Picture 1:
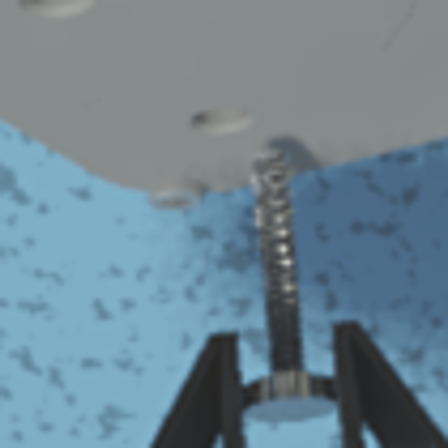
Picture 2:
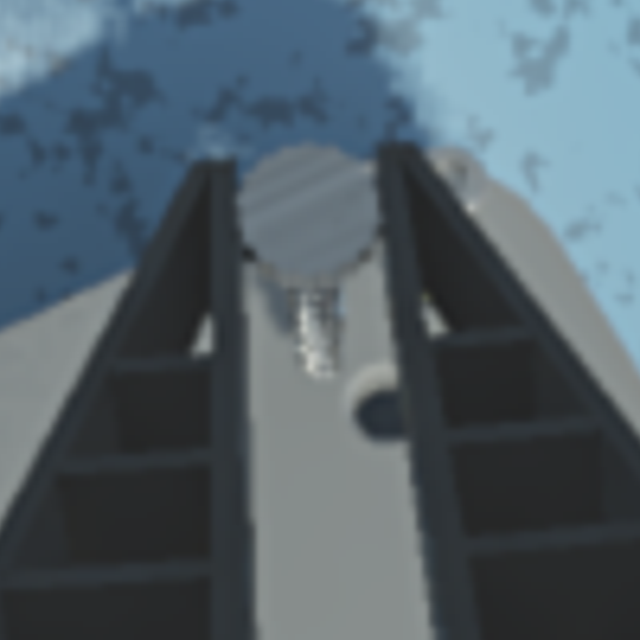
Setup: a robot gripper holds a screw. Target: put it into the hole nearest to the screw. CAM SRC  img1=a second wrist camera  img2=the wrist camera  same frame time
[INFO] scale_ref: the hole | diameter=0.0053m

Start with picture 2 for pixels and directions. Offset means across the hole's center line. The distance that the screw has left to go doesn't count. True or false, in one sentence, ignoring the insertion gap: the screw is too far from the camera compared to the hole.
True, it is too far from the camera.

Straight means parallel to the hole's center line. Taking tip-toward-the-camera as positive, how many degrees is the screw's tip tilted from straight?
-1.7 degrees

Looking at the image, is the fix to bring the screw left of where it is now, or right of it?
The fix is to bring it right.

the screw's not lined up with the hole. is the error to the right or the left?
to the left
